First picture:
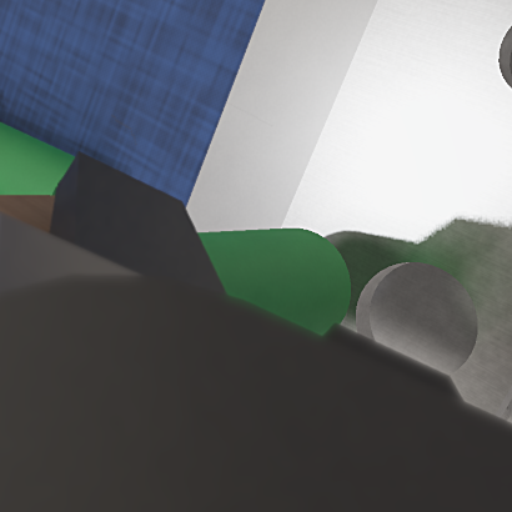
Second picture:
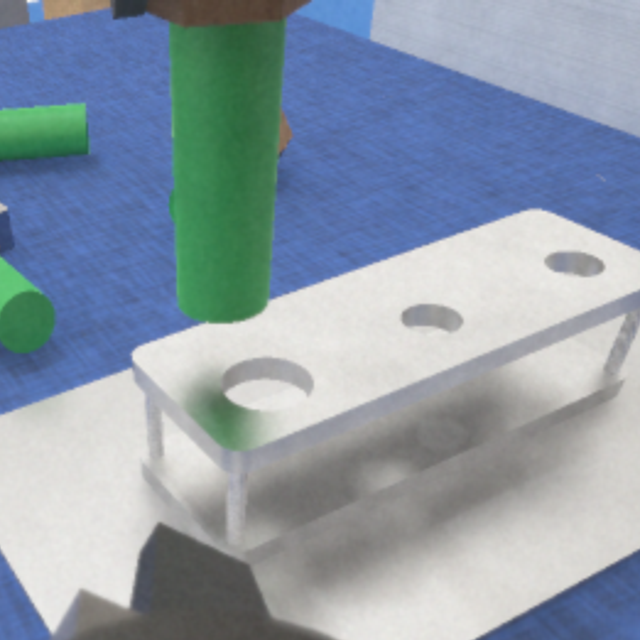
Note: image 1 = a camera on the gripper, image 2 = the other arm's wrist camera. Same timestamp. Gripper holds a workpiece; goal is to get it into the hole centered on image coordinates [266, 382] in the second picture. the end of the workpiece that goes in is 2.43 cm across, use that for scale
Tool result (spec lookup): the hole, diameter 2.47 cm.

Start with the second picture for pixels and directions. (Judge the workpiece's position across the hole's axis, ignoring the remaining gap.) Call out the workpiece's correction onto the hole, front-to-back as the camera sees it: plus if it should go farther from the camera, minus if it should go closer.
-15.8 mm
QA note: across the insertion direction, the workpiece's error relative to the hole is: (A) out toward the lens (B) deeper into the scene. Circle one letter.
B
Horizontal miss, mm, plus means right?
-12.5 mm
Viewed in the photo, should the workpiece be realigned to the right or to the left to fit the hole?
Right
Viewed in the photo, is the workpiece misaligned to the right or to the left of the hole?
Left
